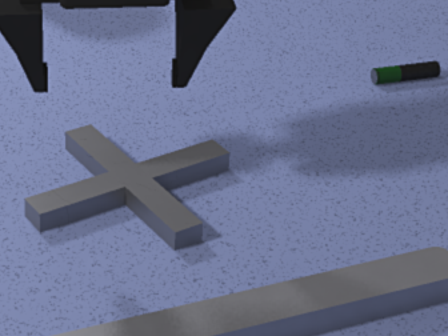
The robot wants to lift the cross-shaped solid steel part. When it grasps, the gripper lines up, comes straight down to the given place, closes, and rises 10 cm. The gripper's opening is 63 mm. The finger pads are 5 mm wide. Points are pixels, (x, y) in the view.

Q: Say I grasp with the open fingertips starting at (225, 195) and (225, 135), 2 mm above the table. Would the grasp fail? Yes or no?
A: Yes
